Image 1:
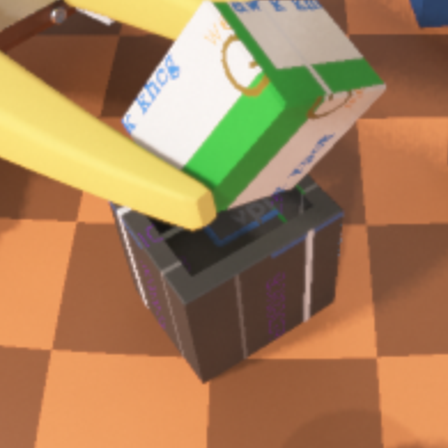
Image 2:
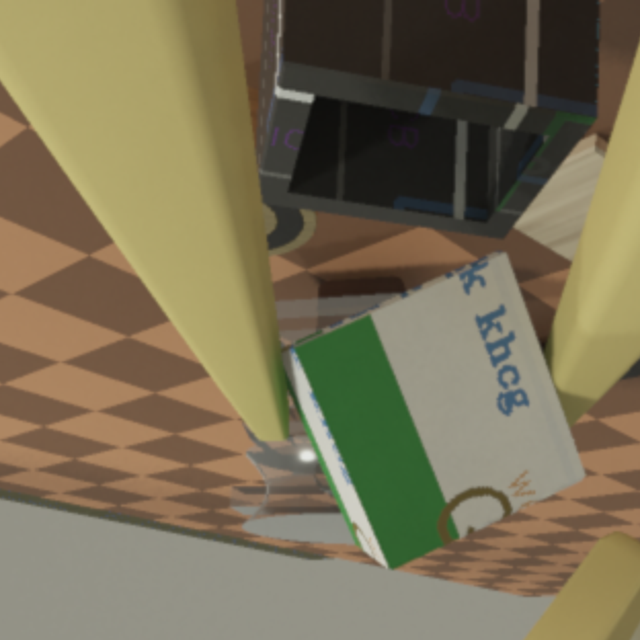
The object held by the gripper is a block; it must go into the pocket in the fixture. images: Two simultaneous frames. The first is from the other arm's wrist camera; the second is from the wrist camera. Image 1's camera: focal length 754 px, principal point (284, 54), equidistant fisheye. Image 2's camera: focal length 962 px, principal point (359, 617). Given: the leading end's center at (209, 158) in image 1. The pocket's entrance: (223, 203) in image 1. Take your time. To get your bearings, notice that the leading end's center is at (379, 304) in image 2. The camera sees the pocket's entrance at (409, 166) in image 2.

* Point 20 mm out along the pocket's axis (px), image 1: (216, 139)
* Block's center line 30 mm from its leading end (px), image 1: (300, 47)
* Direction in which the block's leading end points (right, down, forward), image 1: [-0.55, 0.68, 0.49]
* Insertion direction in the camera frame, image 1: [0.00, 0.74, 0.67]
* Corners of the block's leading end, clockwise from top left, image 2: (275, 350), (295, 341), (498, 250), (450, 272)
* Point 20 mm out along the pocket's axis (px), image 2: (403, 313)
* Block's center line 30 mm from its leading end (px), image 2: (462, 511)
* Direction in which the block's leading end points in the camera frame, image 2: [-0.39, -0.88, -0.28]
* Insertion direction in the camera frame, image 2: [0.04, -1.00, 0.09]
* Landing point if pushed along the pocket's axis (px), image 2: (385, 169)
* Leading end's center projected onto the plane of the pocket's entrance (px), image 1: (216, 216)

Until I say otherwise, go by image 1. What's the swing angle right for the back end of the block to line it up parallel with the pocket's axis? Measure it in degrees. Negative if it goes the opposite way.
-34

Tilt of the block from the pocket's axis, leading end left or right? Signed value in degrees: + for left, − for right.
+34

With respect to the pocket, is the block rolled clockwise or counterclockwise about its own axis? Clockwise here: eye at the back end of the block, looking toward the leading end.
Counterclockwise

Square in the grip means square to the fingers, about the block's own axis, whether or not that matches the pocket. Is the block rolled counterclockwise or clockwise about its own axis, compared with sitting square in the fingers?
Clockwise

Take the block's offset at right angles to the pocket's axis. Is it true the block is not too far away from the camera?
Yes

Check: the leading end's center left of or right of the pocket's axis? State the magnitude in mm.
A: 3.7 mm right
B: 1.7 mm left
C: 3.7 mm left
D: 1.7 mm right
B

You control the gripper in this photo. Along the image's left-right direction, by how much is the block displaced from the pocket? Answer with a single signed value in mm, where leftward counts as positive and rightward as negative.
+1.7 mm

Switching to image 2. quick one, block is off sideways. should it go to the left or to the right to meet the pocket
to the right

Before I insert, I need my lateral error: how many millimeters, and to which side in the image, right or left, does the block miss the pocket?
3.2 mm, left
